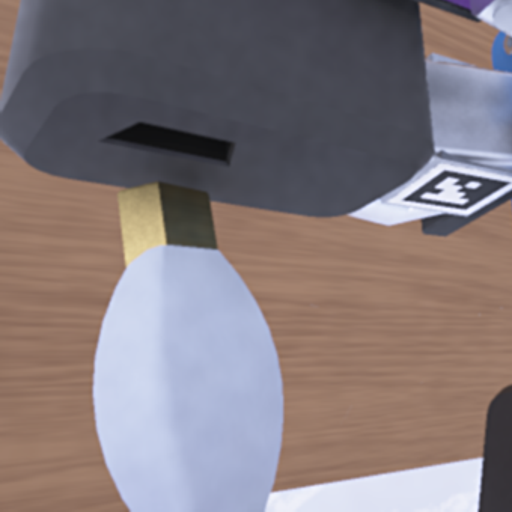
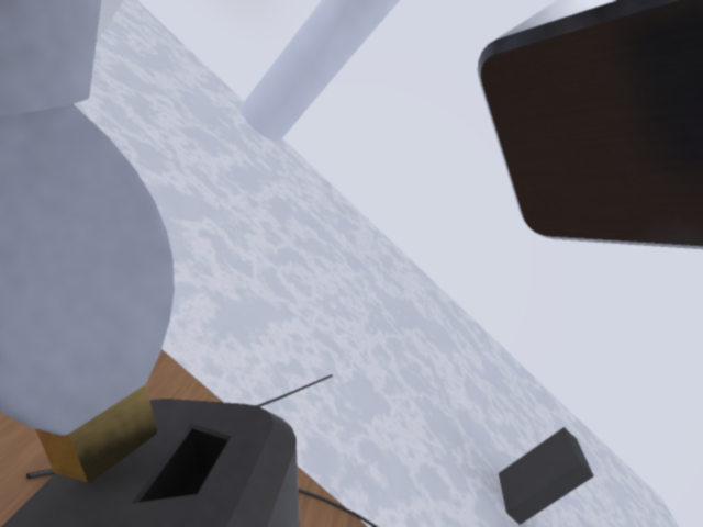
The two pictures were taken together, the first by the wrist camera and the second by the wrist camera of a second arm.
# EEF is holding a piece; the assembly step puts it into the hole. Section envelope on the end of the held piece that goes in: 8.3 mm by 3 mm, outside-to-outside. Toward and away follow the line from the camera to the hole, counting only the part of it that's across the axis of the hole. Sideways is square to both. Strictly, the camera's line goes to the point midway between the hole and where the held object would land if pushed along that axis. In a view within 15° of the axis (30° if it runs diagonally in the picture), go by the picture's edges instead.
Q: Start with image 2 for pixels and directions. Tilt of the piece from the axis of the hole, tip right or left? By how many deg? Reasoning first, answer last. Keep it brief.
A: Tip at (115, 449)
20 mm back along its center line: (39, 227)
If it were straight, that would be at (76, 211)
The difference has a component of 33.9 px left
At about 16.99 px/mm, that's 33.9 / 16.99 = 2.0 mm
Its back end leans asin(2.0 / 20) = 6° that way, so its tip points right
So: right, 6°
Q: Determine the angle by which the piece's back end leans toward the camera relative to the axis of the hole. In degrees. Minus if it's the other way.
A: +10
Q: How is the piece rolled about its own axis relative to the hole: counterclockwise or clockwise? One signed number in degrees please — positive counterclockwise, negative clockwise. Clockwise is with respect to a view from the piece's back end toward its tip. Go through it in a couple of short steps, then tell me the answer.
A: Across its tip, its midline runs from (66, 484) to (157, 419)
Matched to the hole, that would run from (85, 492) to (139, 413)
So it's rolled about 28° clockwise
So: -28
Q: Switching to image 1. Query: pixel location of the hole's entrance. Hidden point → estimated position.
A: (178, 144)
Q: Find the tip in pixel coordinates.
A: (169, 192)
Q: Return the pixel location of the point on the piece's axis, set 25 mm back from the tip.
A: (214, 504)
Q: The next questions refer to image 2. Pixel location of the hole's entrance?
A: (190, 460)
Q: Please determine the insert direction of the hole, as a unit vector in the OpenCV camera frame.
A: [0.00, 0.96, 0.28]
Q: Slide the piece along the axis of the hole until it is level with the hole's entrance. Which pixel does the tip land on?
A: (118, 467)
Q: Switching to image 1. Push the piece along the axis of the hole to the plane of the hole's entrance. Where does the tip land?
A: (171, 173)
